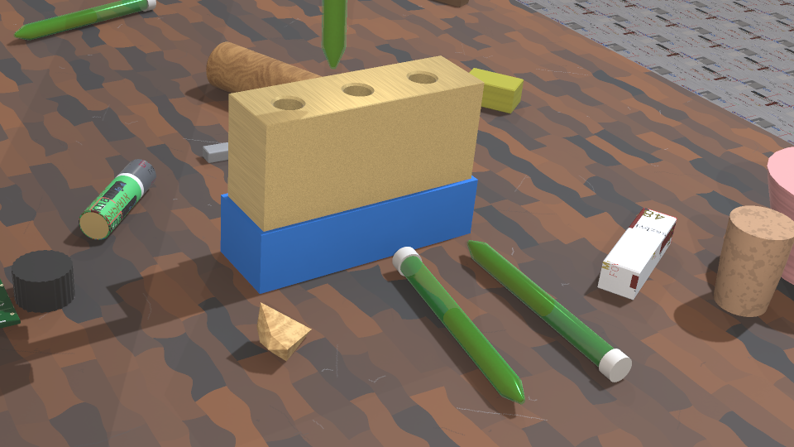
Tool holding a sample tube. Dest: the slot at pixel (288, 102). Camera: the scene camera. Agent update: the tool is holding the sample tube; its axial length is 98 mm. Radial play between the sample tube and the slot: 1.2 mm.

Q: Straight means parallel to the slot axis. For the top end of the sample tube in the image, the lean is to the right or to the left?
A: left
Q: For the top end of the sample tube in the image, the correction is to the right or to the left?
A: right
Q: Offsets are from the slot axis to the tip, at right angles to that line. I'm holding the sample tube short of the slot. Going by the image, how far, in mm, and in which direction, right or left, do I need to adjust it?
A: 17 mm, left
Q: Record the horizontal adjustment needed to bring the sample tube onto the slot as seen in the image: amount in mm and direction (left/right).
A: 17 mm left
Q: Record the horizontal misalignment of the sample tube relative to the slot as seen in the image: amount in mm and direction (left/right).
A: 17 mm right
